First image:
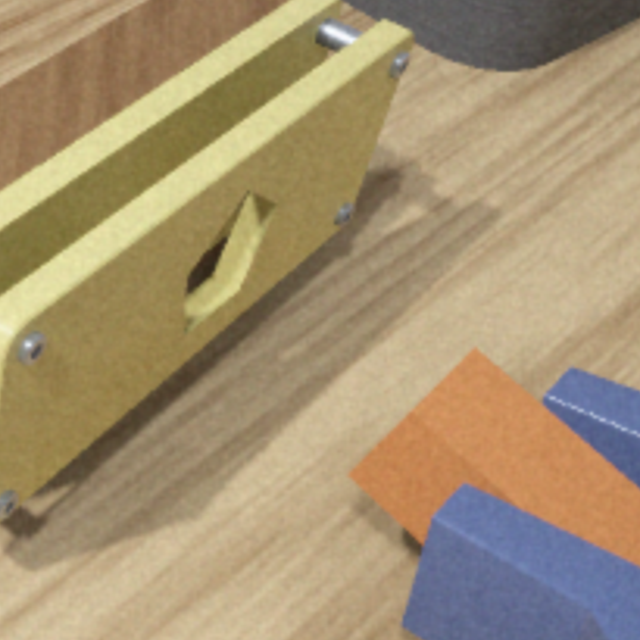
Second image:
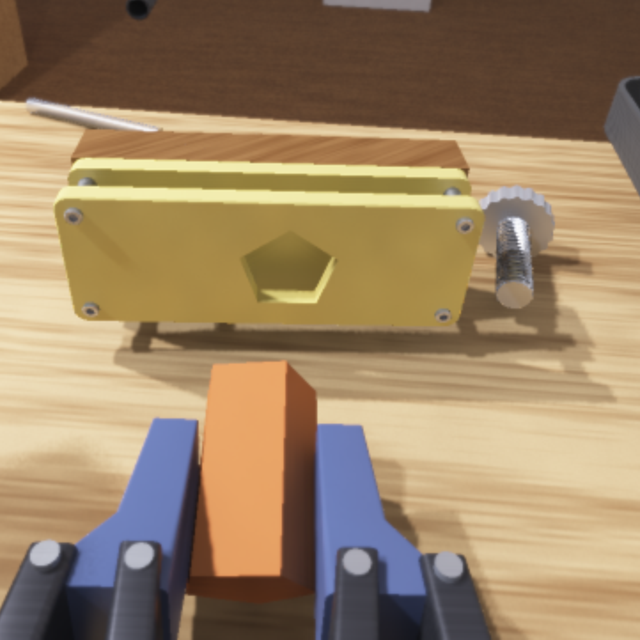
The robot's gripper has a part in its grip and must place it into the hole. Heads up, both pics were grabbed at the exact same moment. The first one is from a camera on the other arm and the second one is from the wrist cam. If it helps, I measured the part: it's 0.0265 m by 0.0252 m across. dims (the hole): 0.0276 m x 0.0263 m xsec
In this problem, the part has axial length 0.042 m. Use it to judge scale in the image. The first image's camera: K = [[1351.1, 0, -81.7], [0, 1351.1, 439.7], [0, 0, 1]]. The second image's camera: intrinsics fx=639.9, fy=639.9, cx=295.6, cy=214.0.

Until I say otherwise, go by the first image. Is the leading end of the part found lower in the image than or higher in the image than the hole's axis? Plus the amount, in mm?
6.6 mm lower
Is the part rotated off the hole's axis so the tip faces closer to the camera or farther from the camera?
Closer
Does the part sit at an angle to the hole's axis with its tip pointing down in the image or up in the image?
Up
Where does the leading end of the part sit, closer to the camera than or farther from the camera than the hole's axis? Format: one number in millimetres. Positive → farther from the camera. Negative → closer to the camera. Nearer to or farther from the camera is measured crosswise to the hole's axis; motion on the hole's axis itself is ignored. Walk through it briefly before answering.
The first image: tip at (409, 412), hole at (227, 260)
The second image: tip at (258, 385), hole at (288, 271)
Let g be the gap along the axis, d the offset away from the first image's camera, and s the offset downward in the first image
s ≈ 6.6 mm
In the first image it looks 35.9 mm out along the axis: 0.95 g + 0.31 d = 35.9
In the second image it looks -7.6 mm across the axis (right is positive): 0.72 d - 0.7 s = -7.6
Solving: g = 39.1 mm, d = -4.1 mm
So: -4.1
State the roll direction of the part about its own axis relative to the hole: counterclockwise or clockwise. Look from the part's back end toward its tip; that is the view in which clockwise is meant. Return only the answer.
Clockwise
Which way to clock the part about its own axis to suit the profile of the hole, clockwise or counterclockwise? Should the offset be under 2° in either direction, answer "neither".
Counterclockwise
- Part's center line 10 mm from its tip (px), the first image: (460, 457)
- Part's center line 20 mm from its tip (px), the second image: (253, 473)
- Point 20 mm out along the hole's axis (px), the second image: (289, 321)
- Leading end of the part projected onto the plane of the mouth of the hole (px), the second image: (261, 277)
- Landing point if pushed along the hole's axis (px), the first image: (199, 291)
